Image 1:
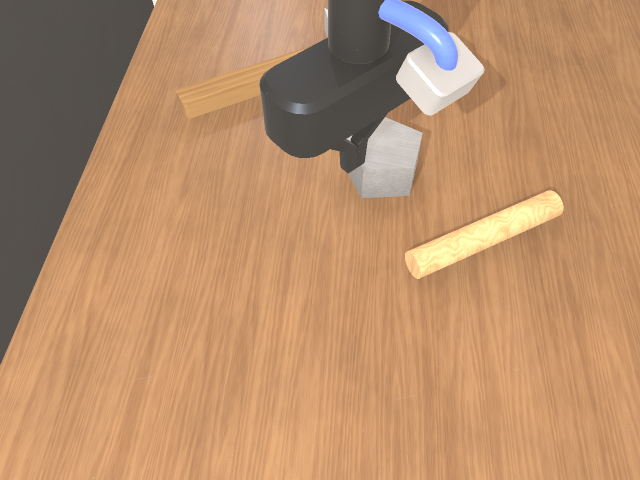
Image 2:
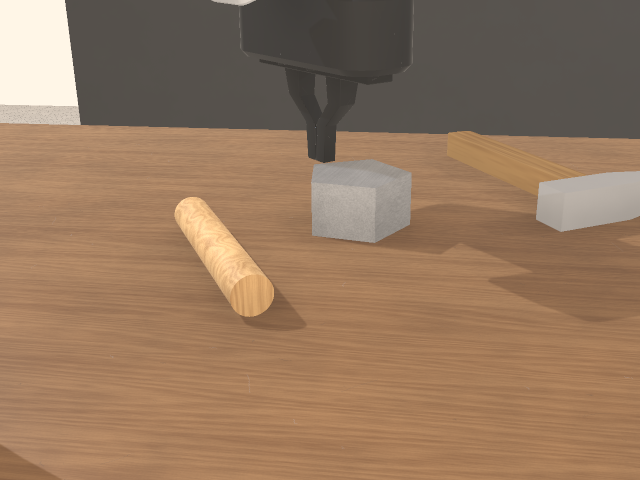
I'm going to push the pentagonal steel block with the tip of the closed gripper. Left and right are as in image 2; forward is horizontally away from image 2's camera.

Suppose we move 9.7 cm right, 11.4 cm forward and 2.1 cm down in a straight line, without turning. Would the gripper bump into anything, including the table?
No
